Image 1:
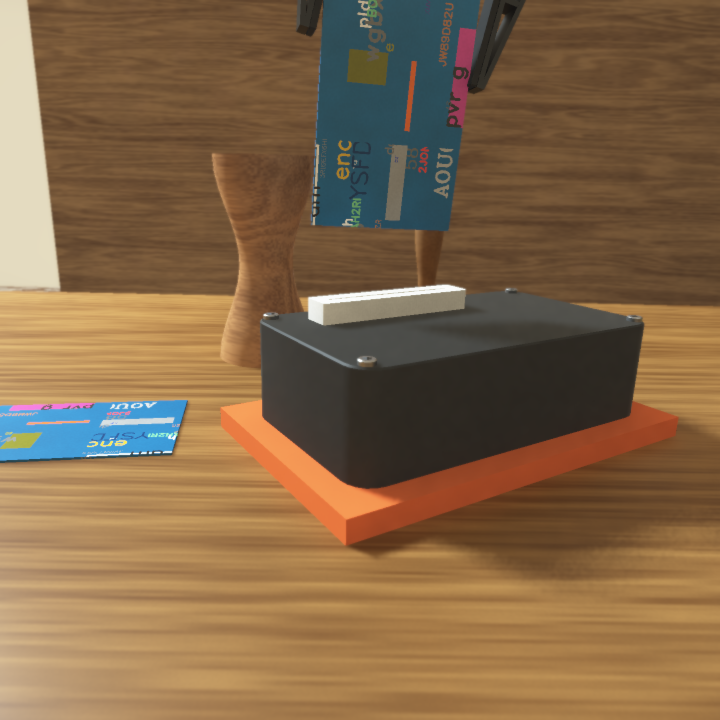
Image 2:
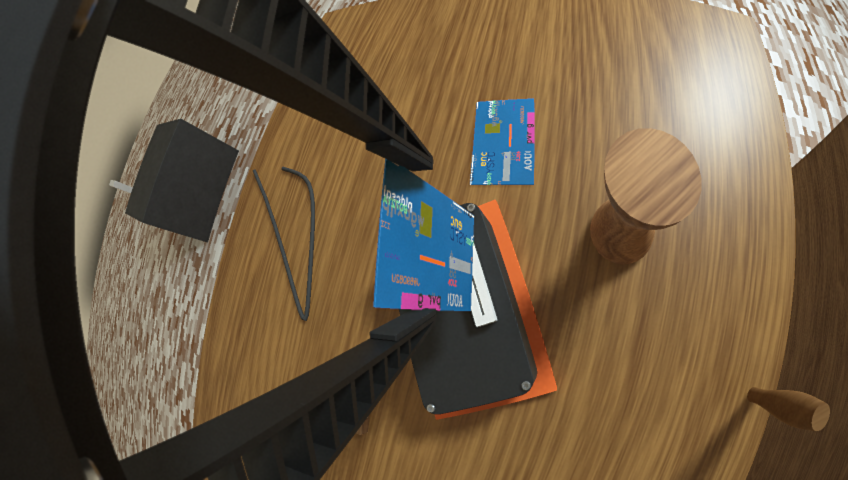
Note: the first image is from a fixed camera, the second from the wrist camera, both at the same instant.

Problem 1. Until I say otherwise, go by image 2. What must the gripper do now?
Tilt the gripped plastic card's tail end 6.7° right, pivoting on its tip. Turn it 19.6° counterclockwise, as seen from its tail end. Move the gripped plastic card 7 mm left and 2 mm down in the image. Then push it straight in.

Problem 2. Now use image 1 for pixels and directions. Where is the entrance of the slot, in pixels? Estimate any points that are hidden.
[391, 293]

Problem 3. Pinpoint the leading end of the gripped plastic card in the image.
[381, 228]

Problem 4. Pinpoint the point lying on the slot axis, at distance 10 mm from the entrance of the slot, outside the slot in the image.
[392, 267]

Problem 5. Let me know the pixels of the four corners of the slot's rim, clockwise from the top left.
[330, 298], [443, 288], [445, 288], [332, 299]

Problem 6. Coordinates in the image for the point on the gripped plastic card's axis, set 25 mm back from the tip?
[388, 159]

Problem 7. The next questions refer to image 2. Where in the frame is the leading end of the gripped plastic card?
[472, 262]

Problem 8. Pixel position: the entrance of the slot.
[470, 273]

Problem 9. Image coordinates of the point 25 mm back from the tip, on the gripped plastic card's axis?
[453, 255]

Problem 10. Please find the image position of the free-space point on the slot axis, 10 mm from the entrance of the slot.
[466, 271]

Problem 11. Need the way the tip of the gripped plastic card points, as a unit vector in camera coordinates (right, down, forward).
[0.47, 0.18, 0.86]

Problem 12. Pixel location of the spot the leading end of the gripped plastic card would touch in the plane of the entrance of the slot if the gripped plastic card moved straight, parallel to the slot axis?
[481, 269]

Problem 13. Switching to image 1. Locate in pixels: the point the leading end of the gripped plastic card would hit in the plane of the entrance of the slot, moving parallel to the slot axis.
[379, 290]

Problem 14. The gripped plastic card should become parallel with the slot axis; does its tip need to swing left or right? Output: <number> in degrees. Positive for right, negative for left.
+3.8

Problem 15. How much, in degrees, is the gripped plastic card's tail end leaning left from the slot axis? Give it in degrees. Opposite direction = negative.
-3.8
